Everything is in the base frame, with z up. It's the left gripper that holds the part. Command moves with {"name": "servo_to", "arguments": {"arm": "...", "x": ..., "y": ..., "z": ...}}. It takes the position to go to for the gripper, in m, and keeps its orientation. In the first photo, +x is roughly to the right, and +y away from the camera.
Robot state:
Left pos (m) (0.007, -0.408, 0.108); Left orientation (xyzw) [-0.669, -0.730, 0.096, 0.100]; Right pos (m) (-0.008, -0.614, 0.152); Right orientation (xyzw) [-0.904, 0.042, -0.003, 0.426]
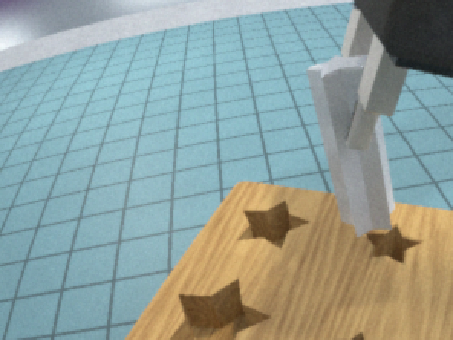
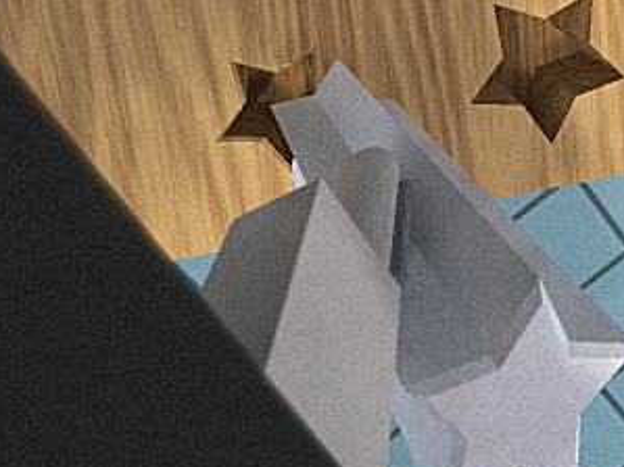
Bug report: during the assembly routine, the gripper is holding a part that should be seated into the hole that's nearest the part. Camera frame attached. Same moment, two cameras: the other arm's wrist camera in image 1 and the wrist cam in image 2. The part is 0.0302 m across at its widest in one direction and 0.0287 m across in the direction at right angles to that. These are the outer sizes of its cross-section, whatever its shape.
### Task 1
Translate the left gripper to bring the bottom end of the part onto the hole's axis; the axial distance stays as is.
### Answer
{"name": "servo_to", "arguments": {"arm": "left", "x": 0.018, "y": -0.412, "z": 0.108}}
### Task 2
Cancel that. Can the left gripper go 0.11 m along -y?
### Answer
{"name": "servo_to", "arguments": {"arm": "left", "x": 0.007, "y": -0.518, "z": 0.108}}
